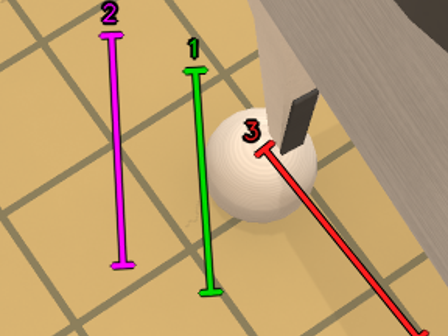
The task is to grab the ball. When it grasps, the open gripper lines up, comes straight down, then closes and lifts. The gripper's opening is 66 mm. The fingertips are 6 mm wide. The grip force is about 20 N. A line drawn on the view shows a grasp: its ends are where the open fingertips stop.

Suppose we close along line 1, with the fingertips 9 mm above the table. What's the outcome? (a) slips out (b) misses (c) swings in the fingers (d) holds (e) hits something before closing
a
